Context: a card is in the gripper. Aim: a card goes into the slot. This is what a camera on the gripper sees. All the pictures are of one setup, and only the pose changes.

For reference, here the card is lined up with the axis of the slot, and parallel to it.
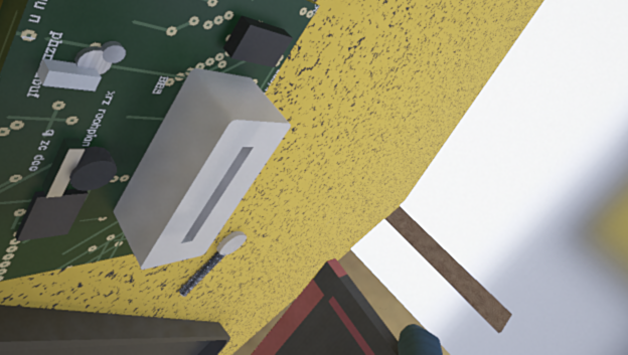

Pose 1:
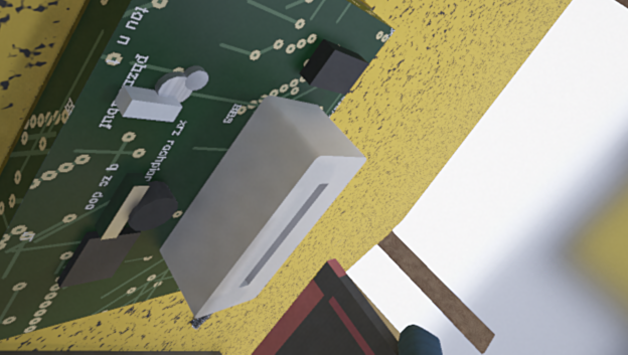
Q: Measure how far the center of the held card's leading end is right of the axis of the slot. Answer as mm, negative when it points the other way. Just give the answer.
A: -5.2
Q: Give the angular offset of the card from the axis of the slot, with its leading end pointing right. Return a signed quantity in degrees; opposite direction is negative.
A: 0
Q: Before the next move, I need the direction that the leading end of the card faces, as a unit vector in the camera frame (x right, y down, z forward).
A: [-0.62, -0.64, 0.46]

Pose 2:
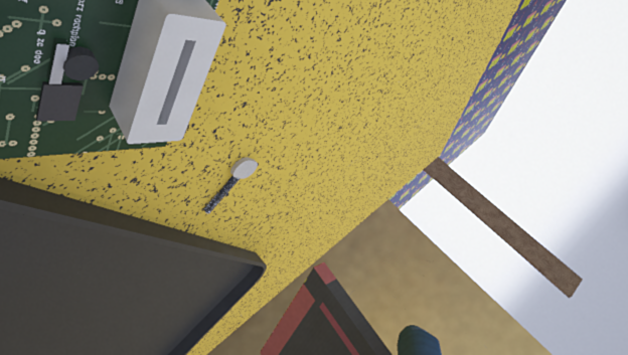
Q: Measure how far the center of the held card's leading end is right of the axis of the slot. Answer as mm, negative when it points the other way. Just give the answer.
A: -4.3
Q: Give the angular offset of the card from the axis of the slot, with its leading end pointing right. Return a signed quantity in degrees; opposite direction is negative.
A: -1
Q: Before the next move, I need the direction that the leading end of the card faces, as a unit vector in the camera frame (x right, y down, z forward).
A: [-0.62, -0.64, 0.46]

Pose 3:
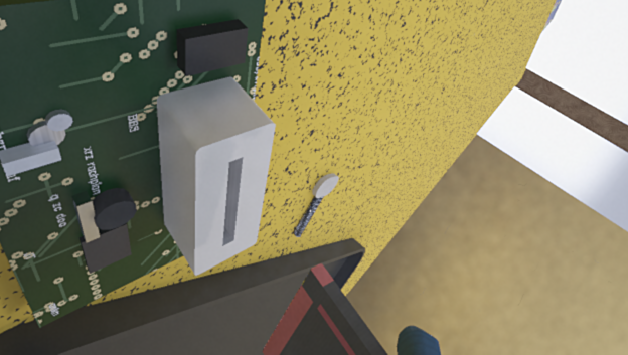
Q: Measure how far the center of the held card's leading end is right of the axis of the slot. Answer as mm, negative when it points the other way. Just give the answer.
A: -2.3
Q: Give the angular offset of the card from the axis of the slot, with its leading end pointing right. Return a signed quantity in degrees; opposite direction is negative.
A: +2
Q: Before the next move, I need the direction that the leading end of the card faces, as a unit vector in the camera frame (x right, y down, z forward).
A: [-0.62, -0.64, 0.46]

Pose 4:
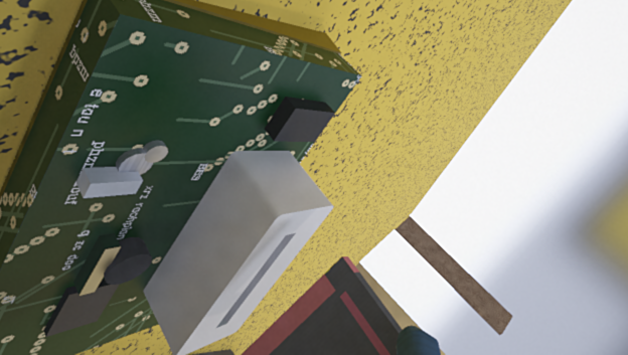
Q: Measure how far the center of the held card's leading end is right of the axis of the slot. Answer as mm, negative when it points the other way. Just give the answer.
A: +2.6
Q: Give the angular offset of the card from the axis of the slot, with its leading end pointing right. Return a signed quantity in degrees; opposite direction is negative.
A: +1
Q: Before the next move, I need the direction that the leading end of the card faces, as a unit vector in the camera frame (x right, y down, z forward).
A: [-0.60, -0.66, 0.45]

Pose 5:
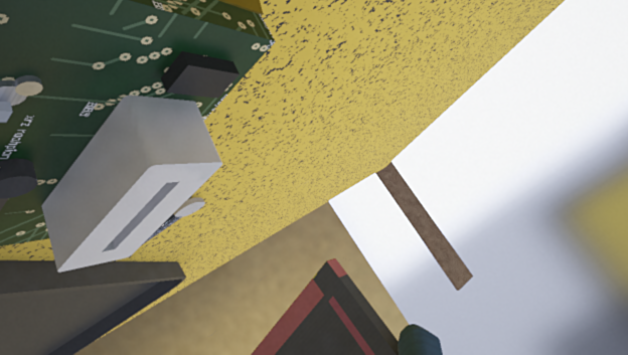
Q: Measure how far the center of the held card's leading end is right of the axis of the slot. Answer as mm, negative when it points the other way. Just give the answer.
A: +16.6
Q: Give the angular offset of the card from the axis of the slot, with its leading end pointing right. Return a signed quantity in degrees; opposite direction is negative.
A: -8
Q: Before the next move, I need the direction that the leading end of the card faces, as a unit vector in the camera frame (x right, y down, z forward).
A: [-0.62, -0.64, 0.46]

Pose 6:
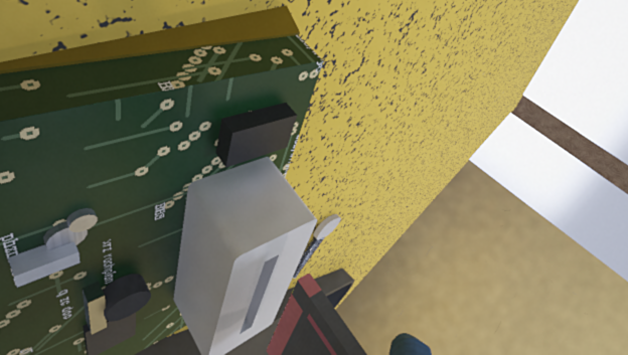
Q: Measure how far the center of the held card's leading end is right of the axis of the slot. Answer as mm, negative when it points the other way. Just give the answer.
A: +2.2
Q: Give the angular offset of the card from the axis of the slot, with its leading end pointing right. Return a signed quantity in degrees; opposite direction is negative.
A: 0
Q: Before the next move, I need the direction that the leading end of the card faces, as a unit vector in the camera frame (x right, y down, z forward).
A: [-0.62, -0.64, 0.46]

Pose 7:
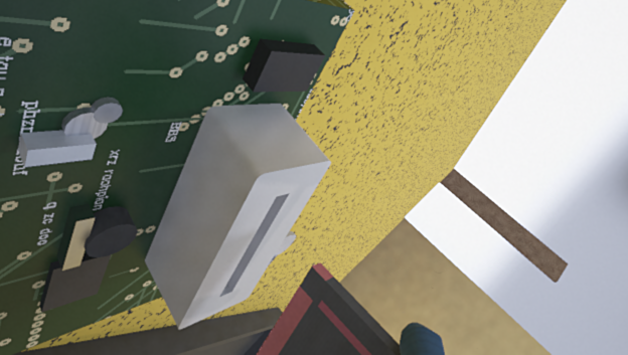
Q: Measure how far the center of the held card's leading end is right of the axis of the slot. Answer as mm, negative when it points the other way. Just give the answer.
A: -2.3
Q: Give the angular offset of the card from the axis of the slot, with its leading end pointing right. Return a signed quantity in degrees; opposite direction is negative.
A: -7
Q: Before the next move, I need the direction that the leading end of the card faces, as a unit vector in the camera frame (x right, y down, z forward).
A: [-0.71, -0.56, 0.43]
